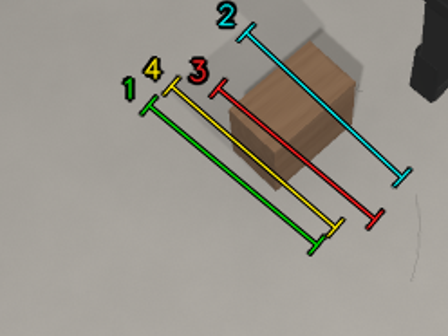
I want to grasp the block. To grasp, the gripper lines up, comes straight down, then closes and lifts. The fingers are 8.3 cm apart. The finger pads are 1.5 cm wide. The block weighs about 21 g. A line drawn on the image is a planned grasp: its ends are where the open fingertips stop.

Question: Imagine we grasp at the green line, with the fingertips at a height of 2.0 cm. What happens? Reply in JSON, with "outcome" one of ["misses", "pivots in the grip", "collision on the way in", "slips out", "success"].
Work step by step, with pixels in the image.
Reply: Open fingertips: [148, 105] and [316, 244]
Way in: clear.
Between the pads: nothing. They close 0.4 cm to the side of it.
Answer: {"outcome": "misses"}
